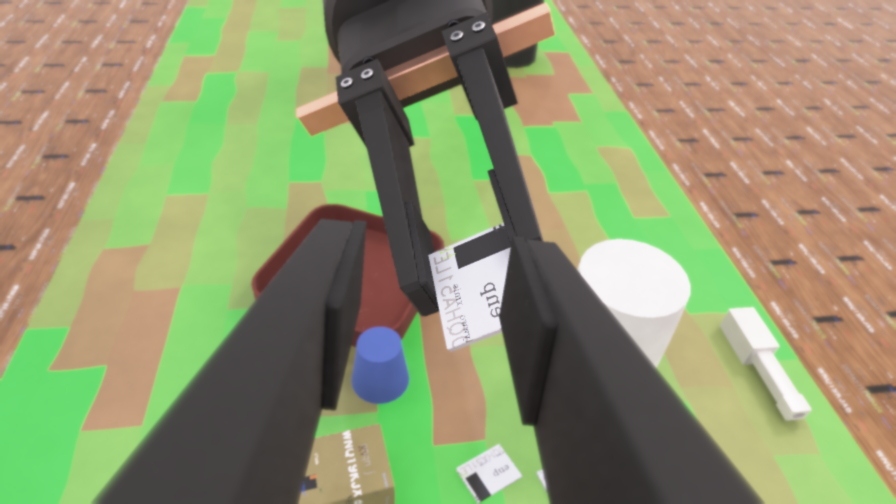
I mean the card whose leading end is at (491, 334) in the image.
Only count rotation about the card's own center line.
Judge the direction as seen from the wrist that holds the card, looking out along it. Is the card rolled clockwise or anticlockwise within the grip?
Clockwise
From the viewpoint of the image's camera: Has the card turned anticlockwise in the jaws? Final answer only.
Yes
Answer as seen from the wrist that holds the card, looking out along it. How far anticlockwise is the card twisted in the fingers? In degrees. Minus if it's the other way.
-5
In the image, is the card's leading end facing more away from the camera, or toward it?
Toward
